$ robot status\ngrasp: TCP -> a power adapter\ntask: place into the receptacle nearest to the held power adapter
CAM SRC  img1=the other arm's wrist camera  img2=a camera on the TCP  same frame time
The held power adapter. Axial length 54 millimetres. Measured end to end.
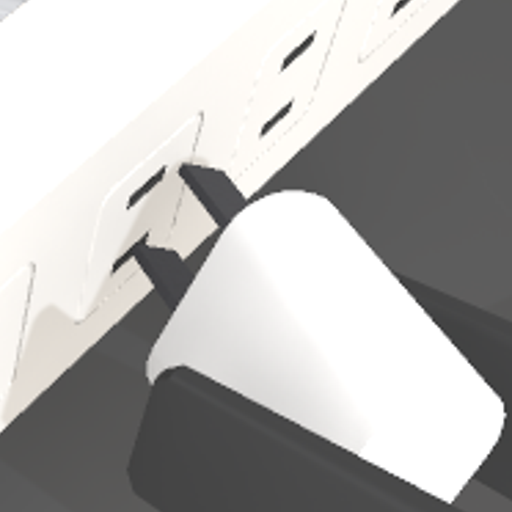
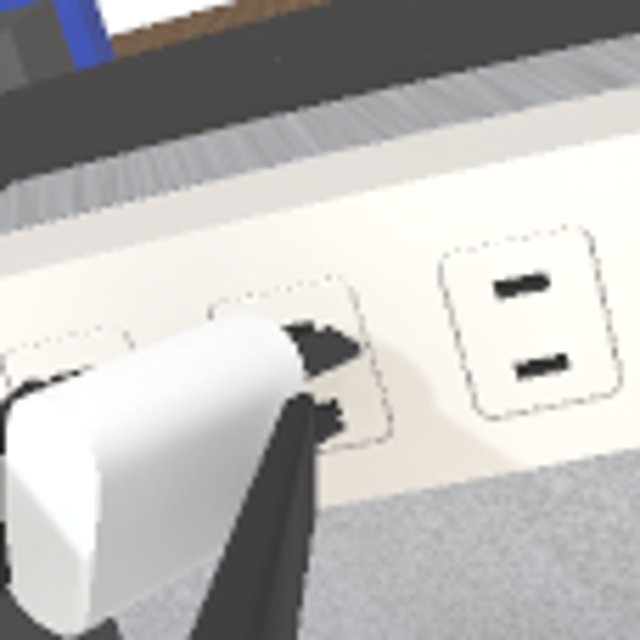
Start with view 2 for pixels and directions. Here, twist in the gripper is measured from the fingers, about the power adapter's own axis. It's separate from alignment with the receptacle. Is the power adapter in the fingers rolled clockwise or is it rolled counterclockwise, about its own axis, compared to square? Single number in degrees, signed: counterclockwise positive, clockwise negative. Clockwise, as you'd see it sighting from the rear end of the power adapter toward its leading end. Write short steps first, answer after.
Across its leading end, its midline runs from (321, 367) to (355, 388)
Square in the fingers, that would run from (320, 372) to (355, 383)
So it's rolled about 14° clockwise
=> -14
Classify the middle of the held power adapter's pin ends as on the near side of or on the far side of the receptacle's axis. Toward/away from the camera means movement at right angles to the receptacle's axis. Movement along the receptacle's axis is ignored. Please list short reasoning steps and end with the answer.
View 2: leading end at (338, 378), receptacle at (301, 373)
View 1: leading end at (175, 210), receptacle at (138, 221)
Let g be the gap along the axis, d the offset away from view 2's camera, and s the offset to the right in view 2
s ≈ 5.1 mm
In view 2 it looks -0.9 mm out along the axis: 0.48 g + 0.87 d - 0.02 s = -0.9
In view 1 it looks 3.1 mm out along the axis: 0.95 g + 0.11 d + 0.28 s = 3.1
Solving: g = 2.0 mm, d = -2.0 mm
=> Near side
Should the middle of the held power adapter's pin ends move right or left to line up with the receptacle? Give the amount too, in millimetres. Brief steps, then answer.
Leading end at (338, 378), receptacle at (301, 373)
Gap along the axis ≈ 2.0 mm
Pushed straight in, it lands at (339, 371)
Its miss has a component of 36.1 px right
Scale that way ≈ 7.1 px/mm
Offset = 36.1 / 7.1 = 5.1 mm
=> Left, 5.1 mm
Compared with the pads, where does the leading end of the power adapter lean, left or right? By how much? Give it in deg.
Right, 33 degrees
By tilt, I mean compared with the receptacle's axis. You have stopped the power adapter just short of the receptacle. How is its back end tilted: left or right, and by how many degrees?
Left, 33°
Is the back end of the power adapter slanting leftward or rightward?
It slants leftward.
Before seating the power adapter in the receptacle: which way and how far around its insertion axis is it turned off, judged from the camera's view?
clockwise 28°
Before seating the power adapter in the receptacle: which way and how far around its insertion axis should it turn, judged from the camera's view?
counterclockwise 28°
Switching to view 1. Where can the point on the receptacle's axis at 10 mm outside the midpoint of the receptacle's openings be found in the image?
(203, 263)
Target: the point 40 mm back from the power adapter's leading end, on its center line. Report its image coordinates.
(329, 418)
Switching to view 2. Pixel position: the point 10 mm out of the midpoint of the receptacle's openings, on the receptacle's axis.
(291, 408)
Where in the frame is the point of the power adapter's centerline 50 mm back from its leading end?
(65, 512)
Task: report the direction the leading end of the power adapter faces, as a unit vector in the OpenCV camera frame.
[0.56, -0.29, 0.78]
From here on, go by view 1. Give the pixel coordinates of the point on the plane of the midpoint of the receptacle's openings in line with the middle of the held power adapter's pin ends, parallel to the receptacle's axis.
(162, 202)
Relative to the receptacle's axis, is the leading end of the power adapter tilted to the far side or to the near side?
Far side
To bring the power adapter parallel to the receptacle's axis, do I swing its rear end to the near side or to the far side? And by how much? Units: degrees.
Far side, 30 degrees
